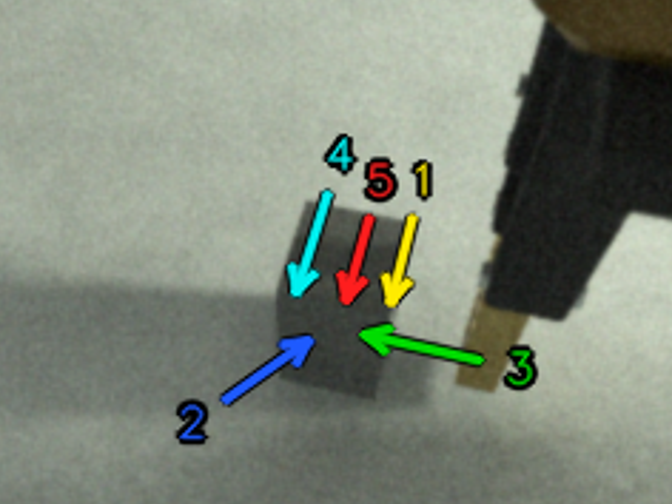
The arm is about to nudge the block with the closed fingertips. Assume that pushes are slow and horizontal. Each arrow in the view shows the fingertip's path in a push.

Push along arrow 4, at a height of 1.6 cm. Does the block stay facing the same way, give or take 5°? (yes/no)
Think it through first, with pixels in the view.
The push goes from [327, 194] to [296, 292].
In the view, it goes mostly down.
The center of mass is at [342, 305]. Projected to the push's height, it's at [341, 313].
The push's line passes left of the center of mass.
Pushing down, left of the center of mass, turns it counterclockwise.
Answer: no
